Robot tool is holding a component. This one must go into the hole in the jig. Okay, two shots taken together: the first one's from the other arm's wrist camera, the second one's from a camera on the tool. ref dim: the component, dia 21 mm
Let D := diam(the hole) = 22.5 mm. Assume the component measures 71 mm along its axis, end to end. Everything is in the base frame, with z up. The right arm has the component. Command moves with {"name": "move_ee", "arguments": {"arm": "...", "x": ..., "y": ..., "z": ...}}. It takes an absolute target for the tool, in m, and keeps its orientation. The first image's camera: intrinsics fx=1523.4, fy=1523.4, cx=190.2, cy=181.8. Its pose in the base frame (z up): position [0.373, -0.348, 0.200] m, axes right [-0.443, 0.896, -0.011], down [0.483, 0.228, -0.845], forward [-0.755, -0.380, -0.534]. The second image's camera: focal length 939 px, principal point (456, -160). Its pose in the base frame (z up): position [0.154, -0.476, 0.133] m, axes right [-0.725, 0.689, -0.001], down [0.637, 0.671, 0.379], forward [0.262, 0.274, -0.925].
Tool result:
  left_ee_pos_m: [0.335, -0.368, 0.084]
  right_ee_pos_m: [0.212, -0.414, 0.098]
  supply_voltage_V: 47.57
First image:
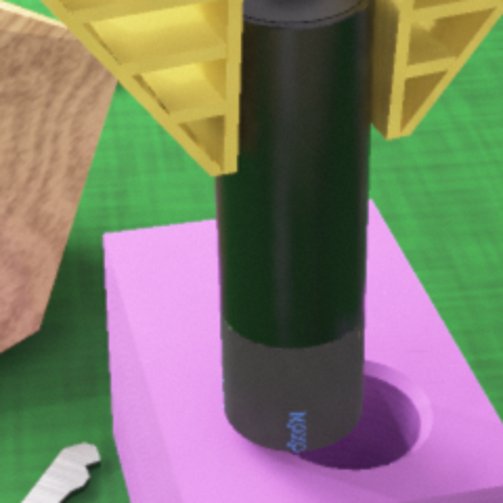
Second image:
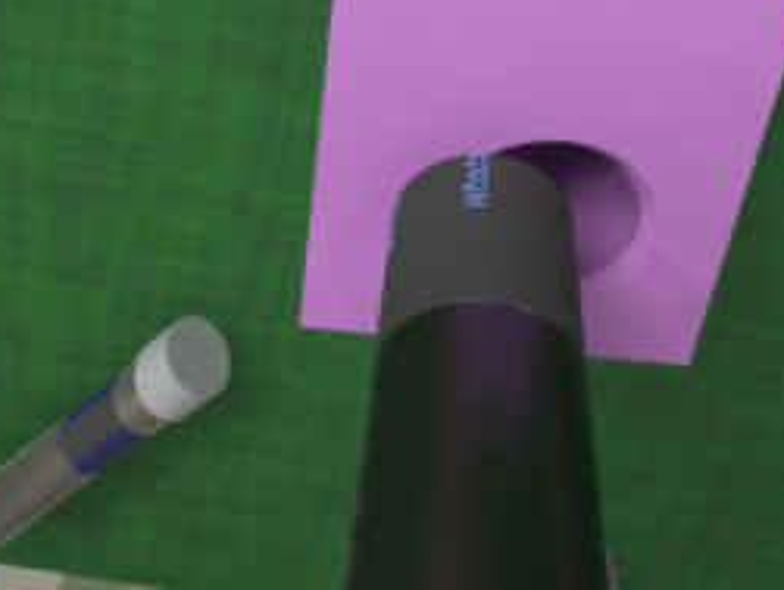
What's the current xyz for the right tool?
[0.212, -0.414, 0.098]
